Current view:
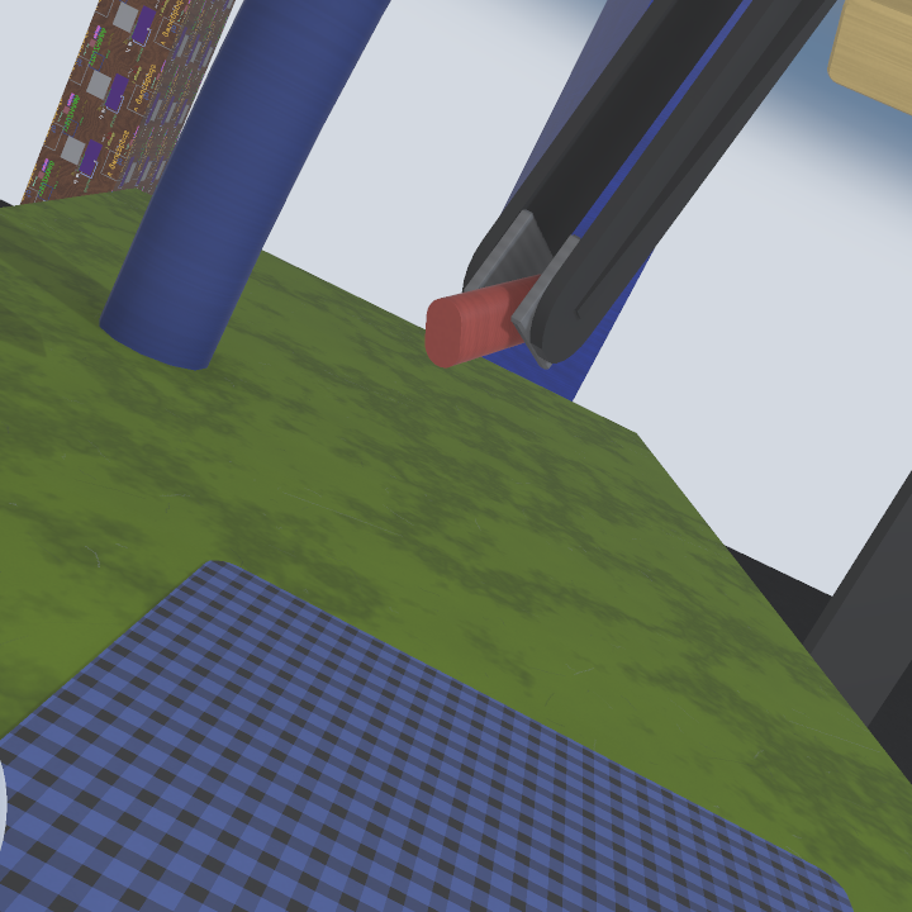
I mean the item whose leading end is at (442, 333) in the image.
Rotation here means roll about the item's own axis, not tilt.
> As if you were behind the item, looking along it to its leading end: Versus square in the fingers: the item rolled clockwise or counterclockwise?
clockwise
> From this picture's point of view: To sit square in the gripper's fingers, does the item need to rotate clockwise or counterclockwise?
clockwise
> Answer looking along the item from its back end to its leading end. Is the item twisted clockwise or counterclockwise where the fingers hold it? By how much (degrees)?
clockwise, 15°
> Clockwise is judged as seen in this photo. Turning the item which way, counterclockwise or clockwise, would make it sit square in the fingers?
clockwise
